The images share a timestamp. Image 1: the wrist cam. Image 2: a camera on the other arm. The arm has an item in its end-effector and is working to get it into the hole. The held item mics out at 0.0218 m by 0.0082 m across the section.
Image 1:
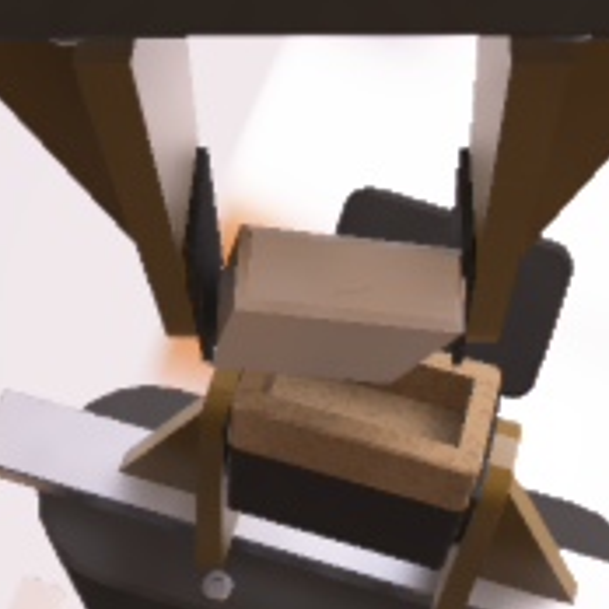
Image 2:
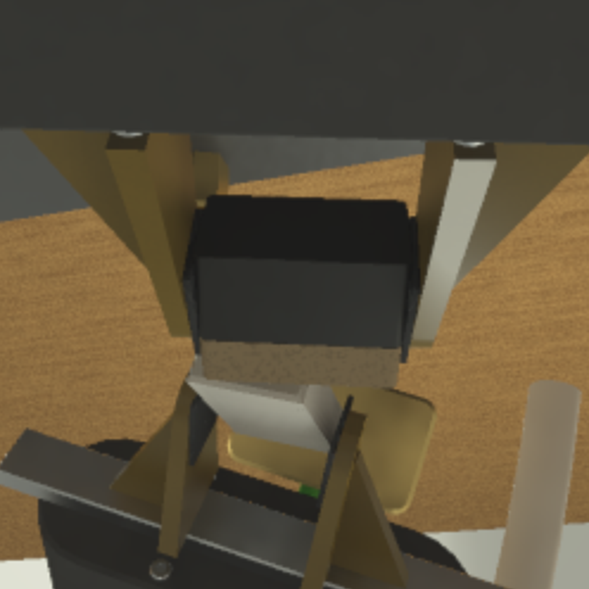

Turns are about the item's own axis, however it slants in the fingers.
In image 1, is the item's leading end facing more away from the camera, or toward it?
Away
